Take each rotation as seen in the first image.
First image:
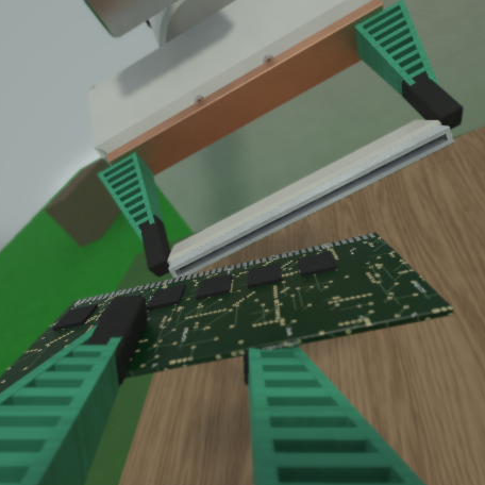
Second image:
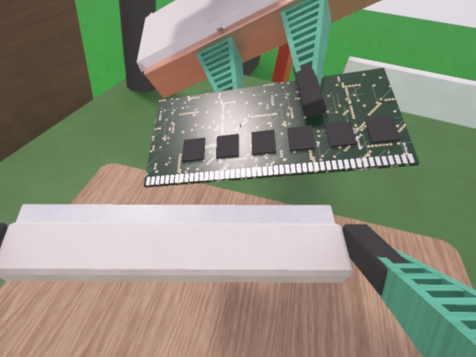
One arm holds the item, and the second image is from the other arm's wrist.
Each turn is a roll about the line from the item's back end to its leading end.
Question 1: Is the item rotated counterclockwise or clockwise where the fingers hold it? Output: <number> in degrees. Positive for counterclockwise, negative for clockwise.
15.0

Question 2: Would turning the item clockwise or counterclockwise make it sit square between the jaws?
Clockwise
